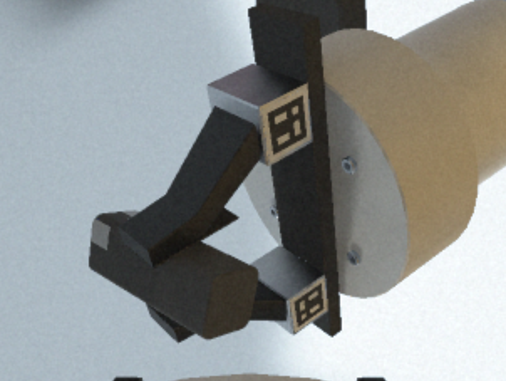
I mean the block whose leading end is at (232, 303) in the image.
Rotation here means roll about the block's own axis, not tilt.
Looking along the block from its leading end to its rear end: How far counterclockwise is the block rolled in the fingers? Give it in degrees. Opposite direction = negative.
-28
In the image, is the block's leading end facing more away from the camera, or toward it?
toward
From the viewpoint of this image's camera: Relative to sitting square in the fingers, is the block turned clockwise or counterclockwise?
clockwise
